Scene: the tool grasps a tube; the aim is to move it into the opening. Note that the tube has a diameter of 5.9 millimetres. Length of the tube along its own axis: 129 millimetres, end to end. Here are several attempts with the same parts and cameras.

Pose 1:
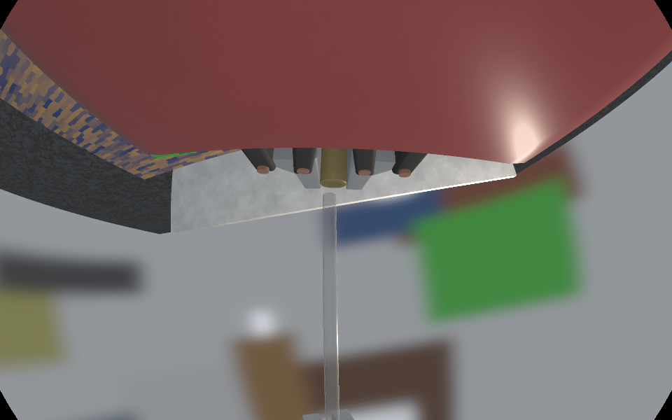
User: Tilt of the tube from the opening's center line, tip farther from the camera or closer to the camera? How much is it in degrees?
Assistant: 8 deg farther
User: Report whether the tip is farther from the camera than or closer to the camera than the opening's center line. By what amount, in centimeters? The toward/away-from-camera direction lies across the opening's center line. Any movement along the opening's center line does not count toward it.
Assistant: 0.2 cm farther
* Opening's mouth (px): x=333, y=184

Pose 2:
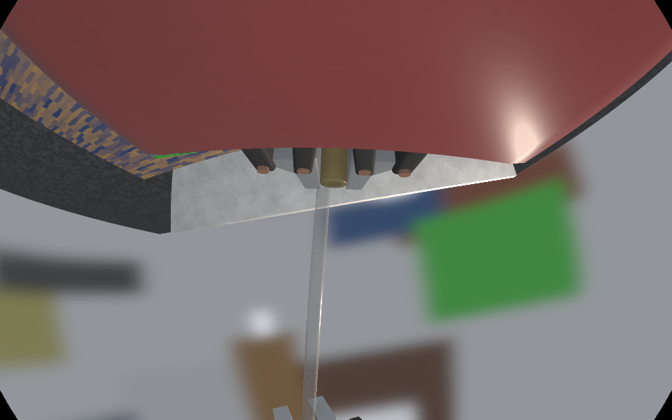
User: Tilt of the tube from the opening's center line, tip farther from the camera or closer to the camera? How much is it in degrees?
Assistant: 1 deg farther
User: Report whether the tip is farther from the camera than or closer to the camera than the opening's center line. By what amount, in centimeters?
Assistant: 0.1 cm closer
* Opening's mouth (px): x=333, y=184

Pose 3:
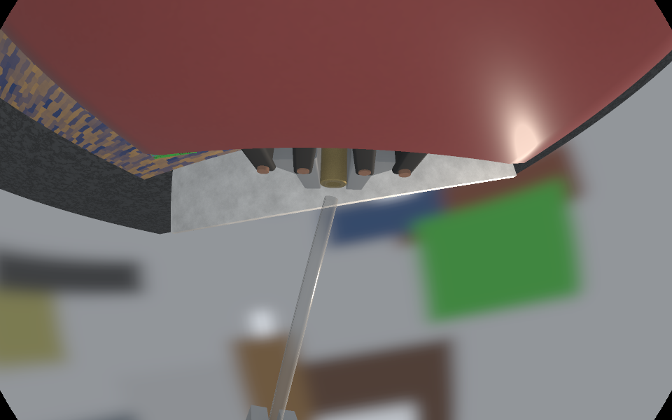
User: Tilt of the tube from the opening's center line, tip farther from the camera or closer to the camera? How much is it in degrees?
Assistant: 5 deg farther
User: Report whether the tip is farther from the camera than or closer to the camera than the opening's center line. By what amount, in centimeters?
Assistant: 0.2 cm closer
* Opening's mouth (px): x=333, y=184

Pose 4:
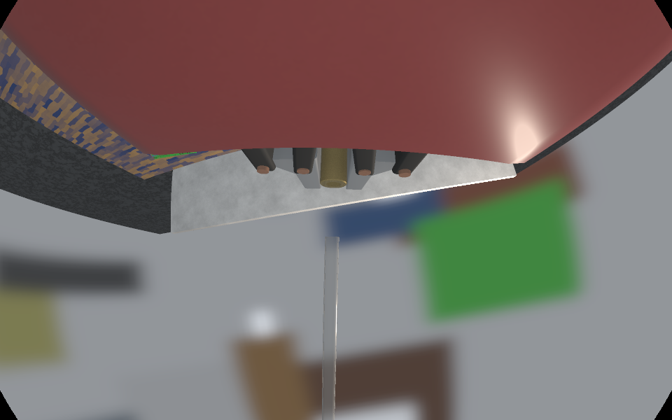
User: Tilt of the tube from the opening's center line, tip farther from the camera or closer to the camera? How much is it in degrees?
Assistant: 0 deg
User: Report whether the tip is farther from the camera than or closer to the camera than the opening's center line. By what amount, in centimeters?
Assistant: 0.0 cm
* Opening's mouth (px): x=333, y=184

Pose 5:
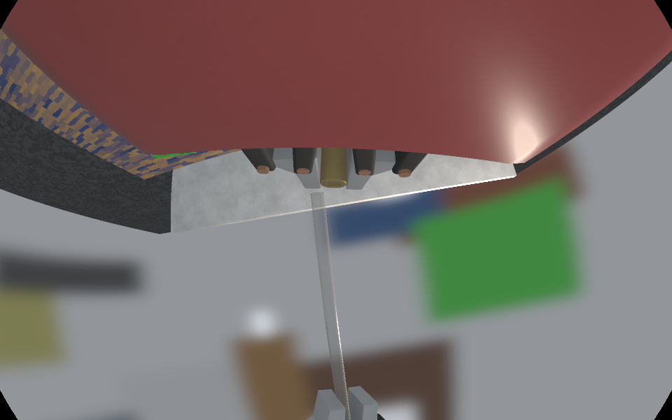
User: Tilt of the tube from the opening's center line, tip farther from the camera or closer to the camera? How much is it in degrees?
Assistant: 6 deg closer
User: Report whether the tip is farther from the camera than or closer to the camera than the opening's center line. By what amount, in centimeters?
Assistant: 0.1 cm farther
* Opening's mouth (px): x=333, y=184
